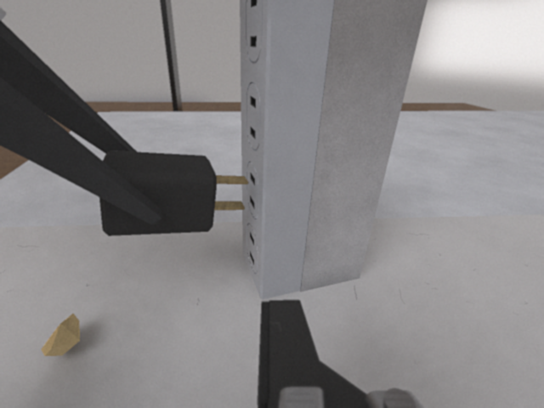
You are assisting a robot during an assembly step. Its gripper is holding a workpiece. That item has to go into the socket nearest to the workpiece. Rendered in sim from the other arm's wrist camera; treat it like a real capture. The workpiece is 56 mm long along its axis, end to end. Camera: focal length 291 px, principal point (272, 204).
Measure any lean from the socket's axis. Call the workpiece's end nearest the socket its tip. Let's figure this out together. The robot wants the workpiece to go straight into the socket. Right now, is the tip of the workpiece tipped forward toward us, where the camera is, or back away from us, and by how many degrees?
Back away from us, 5 degrees.

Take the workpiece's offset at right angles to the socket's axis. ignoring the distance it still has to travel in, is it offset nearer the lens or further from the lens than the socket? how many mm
nearer the lens, 4.9 mm

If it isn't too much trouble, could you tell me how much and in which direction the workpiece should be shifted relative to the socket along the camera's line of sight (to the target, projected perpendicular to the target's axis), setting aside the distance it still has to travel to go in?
4.9 mm away from the camera

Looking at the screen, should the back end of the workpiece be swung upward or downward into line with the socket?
downward

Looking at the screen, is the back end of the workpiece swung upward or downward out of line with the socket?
upward
